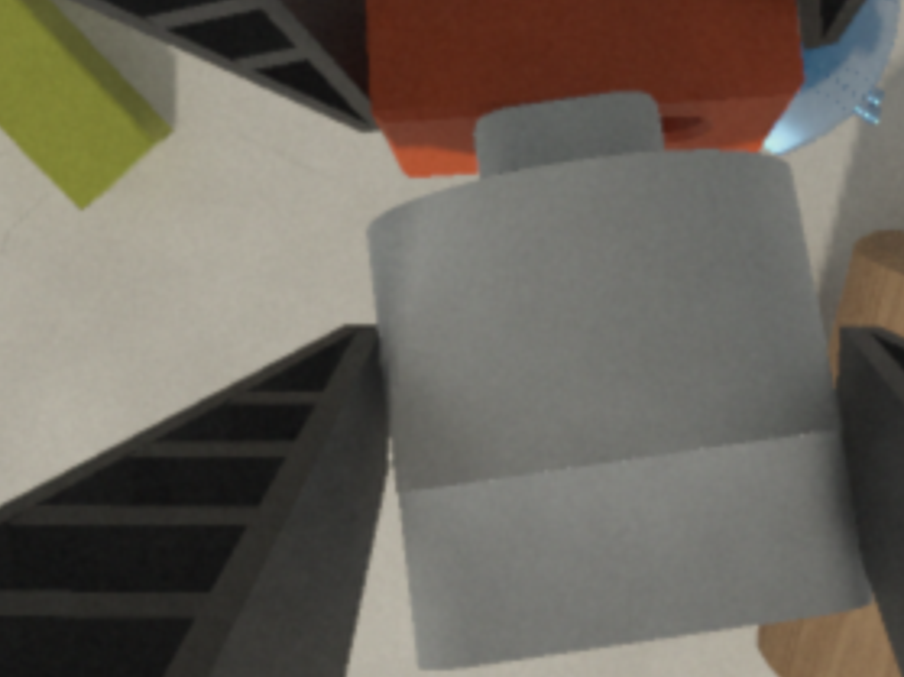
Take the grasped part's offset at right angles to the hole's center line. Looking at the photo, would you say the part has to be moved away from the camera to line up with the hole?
Yes
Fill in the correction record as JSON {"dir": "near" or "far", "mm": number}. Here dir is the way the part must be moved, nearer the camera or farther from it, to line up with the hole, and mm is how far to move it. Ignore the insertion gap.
{"dir": "far", "mm": 12.6}
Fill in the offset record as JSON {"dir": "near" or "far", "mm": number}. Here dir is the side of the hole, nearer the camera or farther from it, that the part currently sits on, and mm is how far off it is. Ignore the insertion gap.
{"dir": "near", "mm": 12.6}
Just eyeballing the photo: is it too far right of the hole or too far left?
It's too far left.
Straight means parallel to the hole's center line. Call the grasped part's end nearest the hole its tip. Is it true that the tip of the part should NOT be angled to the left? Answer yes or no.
yes
